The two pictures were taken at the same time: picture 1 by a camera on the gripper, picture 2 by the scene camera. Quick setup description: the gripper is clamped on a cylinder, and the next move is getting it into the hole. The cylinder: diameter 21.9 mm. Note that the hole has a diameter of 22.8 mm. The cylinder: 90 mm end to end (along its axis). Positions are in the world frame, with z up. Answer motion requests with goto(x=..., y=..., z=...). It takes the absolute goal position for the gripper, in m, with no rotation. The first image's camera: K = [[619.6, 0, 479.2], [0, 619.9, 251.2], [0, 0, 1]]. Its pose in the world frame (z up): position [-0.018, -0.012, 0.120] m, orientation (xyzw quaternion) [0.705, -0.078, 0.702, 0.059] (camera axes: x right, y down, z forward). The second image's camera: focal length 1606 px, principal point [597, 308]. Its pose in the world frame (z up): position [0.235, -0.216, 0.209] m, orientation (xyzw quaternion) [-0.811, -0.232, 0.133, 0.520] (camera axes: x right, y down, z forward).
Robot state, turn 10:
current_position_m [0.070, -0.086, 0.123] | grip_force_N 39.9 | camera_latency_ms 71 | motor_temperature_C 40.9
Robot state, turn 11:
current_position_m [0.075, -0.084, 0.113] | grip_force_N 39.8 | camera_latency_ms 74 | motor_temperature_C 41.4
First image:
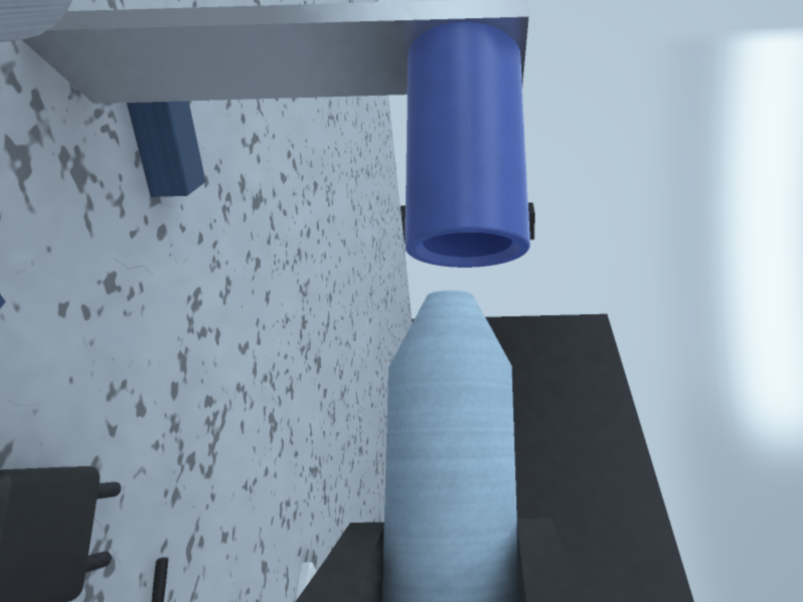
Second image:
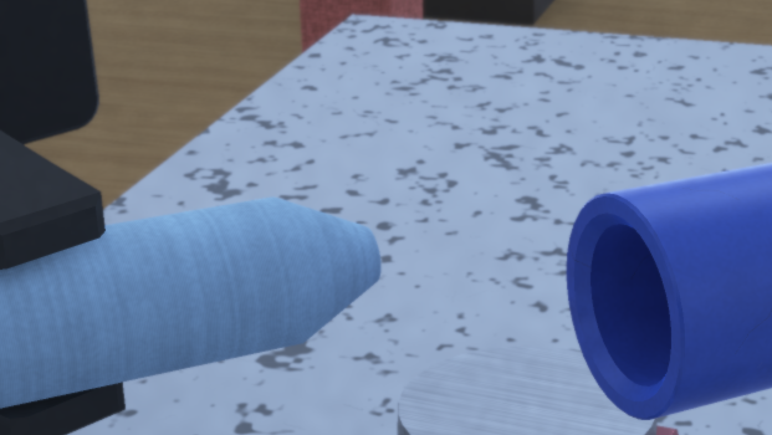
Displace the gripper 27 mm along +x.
goto(x=0.102, y=-0.084, z=0.113)
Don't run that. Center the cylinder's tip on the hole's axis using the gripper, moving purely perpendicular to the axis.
goto(x=0.108, y=-0.102, z=0.115)
